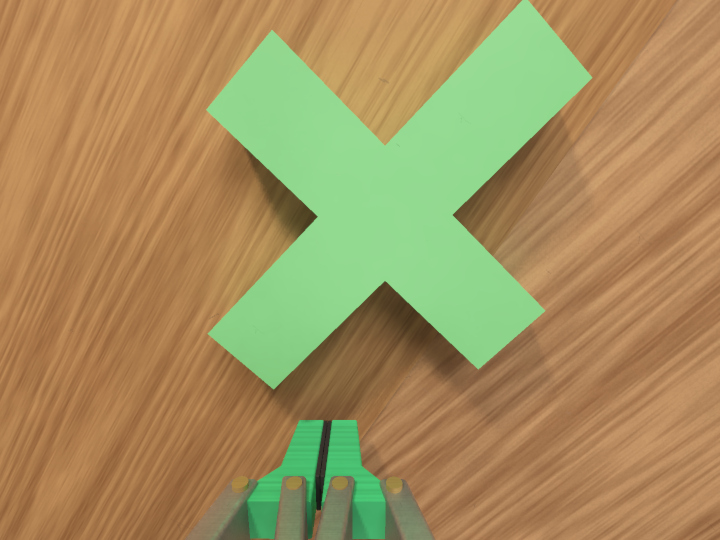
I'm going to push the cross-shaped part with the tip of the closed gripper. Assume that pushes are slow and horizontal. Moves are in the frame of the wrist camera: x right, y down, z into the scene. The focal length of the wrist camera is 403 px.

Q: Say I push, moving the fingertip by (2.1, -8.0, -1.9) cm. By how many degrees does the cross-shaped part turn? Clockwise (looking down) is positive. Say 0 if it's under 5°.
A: 0

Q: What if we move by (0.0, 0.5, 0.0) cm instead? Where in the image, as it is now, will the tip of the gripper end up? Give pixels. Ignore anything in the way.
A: (328, 448)

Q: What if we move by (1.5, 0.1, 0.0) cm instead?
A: (369, 439)
